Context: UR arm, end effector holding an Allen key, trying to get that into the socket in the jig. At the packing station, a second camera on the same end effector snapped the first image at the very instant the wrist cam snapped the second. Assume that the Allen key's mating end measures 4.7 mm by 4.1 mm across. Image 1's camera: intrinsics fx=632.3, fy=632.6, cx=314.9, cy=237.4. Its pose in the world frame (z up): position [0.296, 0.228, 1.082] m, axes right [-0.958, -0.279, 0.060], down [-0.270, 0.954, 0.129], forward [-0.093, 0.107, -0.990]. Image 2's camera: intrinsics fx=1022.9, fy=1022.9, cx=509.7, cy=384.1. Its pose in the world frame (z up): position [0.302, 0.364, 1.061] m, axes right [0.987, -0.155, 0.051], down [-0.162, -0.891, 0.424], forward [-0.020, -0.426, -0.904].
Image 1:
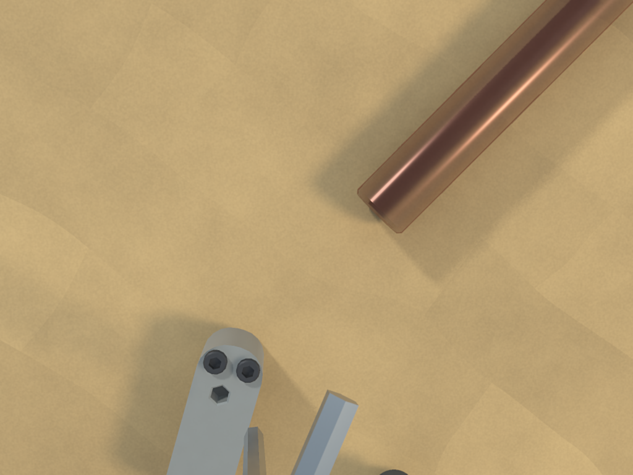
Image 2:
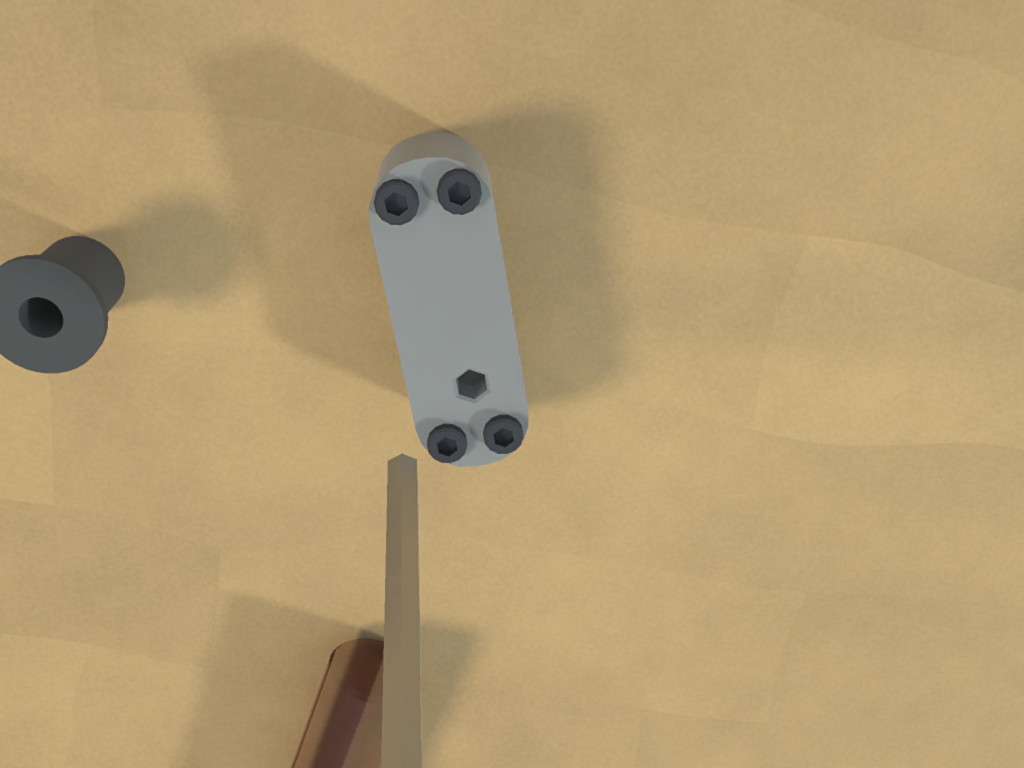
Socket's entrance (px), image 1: x=219, y=395
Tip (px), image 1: x=253, y=435
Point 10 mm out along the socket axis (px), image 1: x=216, y=409
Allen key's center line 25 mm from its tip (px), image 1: x=254, y=467
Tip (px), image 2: x=402, y=465
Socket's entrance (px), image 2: x=471, y=385
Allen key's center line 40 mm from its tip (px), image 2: x=402, y=698
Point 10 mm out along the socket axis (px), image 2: x=472, y=413
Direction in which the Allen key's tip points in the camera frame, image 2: [-0.08, -0.58, 0.81]
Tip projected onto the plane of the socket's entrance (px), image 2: x=408, y=400
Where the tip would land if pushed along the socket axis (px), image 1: x=256, y=402
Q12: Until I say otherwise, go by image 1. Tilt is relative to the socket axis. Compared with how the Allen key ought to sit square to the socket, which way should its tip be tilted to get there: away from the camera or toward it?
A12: Toward it
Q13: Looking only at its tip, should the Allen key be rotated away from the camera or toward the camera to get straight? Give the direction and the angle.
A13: Toward the camera, 10°
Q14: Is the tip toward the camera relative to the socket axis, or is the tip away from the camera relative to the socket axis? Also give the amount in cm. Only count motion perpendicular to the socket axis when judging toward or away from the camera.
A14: Away, 0.1 cm
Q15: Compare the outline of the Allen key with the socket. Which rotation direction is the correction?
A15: Counterclockwise
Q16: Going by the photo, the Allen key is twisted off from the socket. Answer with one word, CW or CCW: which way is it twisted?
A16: CW
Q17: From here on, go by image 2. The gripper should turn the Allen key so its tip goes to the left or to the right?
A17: So the tip goes to the right.
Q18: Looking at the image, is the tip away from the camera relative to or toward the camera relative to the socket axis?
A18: Away
